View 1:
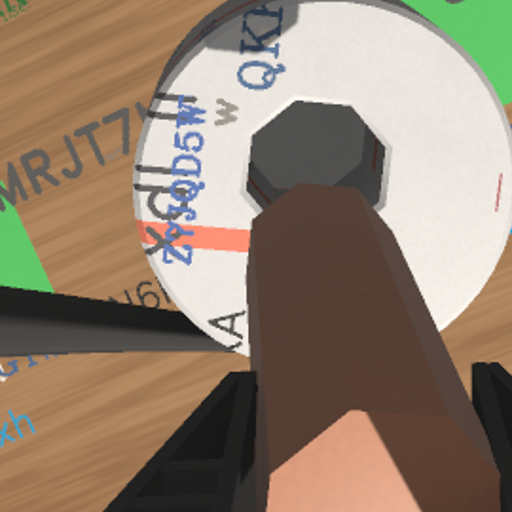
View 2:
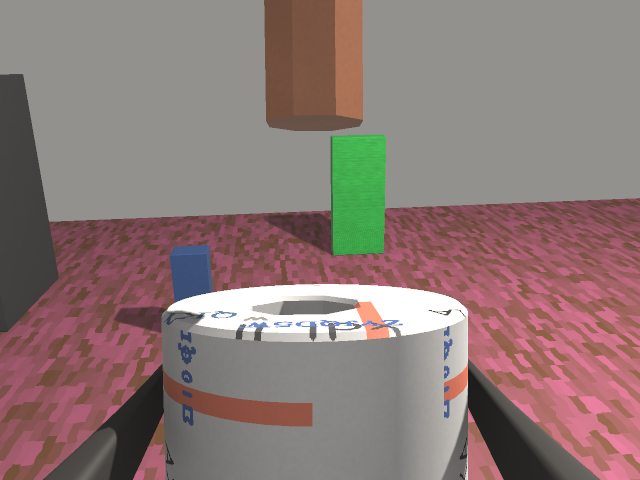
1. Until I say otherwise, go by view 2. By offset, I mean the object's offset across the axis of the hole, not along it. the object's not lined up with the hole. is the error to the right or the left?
to the right

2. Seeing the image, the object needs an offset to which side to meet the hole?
The left

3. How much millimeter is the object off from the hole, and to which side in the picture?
3 mm to the right

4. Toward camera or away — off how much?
2 mm toward the camera.
